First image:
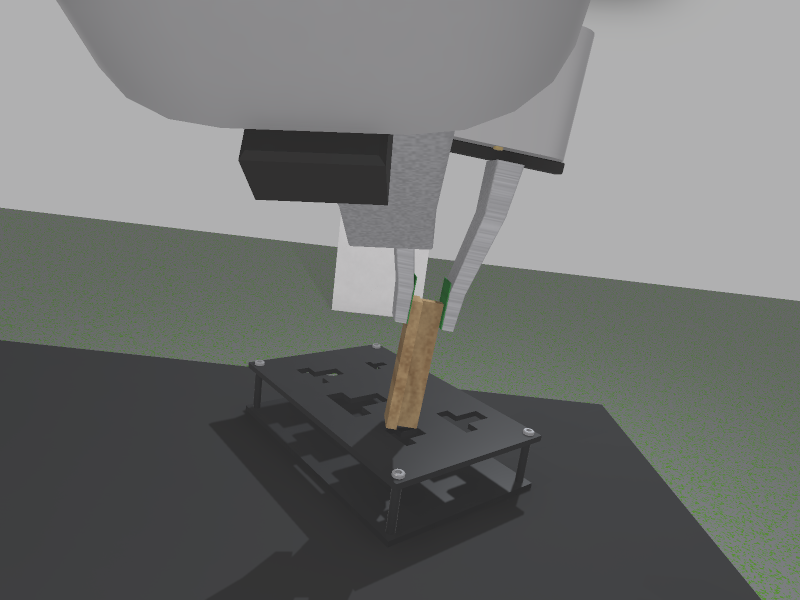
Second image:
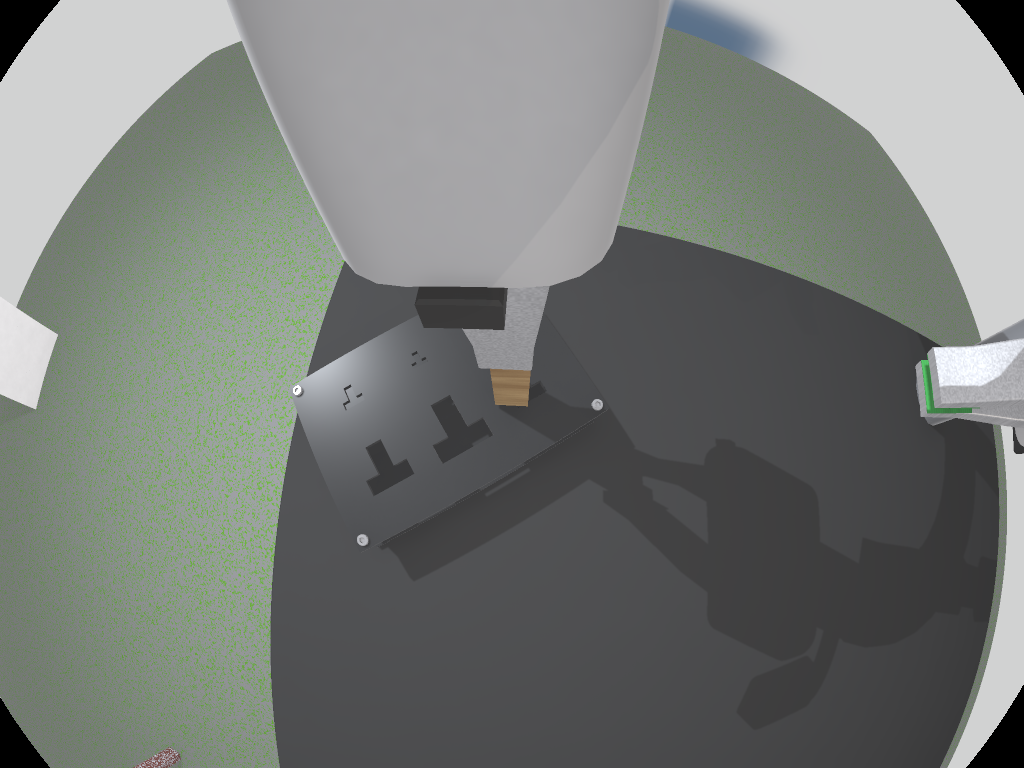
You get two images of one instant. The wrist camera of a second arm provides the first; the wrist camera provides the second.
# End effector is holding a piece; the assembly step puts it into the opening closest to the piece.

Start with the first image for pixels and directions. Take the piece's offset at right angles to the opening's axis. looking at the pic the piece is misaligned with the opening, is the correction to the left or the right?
to the right
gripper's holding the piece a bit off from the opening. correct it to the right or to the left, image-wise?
to the right
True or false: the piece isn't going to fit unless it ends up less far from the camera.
True
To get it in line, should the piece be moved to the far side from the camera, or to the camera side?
To the camera side, 5.7 mm.
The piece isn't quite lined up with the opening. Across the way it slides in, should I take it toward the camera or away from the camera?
toward
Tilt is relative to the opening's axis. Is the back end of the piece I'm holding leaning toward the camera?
No.
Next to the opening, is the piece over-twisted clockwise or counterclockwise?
clockwise
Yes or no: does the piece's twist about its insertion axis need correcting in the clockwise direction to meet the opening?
No
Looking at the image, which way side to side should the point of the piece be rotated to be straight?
Right
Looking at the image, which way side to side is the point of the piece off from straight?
Left
